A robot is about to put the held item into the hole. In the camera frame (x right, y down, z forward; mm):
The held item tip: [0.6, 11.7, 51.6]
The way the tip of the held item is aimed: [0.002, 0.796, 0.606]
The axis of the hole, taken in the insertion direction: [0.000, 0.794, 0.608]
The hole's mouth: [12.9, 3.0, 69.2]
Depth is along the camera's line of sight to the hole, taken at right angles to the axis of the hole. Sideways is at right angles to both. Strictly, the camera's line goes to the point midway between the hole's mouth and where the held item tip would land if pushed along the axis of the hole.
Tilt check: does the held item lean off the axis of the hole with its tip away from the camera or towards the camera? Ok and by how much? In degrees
0°

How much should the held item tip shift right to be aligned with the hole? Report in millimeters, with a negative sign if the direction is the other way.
9.2

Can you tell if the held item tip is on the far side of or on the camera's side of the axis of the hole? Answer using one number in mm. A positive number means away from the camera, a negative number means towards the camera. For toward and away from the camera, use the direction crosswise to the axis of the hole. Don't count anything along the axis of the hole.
-20.9
